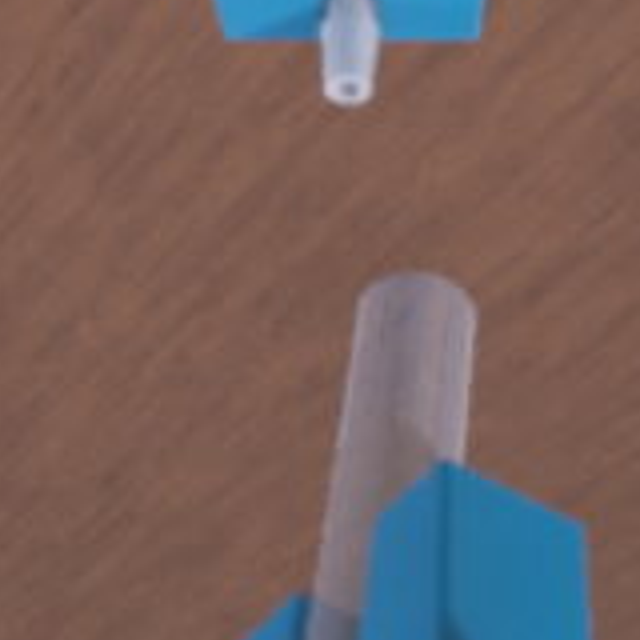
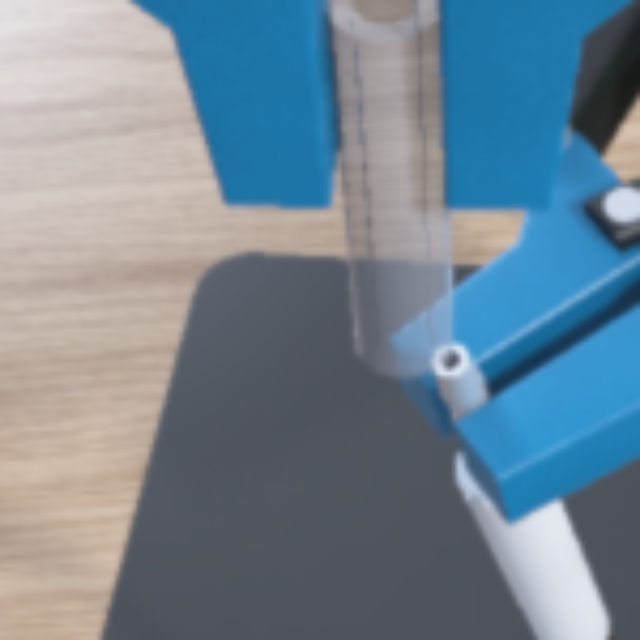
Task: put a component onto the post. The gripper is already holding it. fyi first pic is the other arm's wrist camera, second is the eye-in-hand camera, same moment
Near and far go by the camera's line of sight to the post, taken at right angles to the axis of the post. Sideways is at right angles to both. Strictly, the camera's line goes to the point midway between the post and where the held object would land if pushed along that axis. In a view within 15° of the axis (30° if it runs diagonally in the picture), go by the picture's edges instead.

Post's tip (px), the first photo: (348, 89)
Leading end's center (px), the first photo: (417, 310)
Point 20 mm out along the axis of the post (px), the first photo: (340, 302)
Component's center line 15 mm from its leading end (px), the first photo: (399, 459)
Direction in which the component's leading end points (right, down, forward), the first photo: [0.06, -0.62, 0.78]
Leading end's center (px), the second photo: (404, 342)
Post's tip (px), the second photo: (450, 360)
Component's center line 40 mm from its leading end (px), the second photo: (385, 13)
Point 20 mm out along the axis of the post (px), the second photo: (407, 265)
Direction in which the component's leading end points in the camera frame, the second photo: [-0.04, 0.67, 0.74]
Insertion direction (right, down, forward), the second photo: [0.14, 0.49, 0.86]
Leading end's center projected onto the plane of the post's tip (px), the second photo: (445, 424)
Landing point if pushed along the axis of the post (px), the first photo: (418, 119)
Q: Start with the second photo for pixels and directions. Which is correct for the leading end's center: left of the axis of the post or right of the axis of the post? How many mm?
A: Left, 3.3 mm
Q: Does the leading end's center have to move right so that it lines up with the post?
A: Yes
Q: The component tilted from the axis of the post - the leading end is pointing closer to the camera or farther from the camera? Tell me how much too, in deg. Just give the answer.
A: Closer, 7 degrees
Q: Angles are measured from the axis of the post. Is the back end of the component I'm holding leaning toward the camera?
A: No.
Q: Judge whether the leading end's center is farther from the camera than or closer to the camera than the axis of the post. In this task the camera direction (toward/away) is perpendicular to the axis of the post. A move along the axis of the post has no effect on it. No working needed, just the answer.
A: Closer
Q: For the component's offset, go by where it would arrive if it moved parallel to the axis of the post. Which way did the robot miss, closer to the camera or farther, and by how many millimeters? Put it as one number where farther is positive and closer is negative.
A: -6.5 mm
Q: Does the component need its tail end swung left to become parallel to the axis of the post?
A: Yes
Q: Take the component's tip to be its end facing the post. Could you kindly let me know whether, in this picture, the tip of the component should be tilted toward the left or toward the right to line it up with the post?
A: The tip should be tilted toward the right.
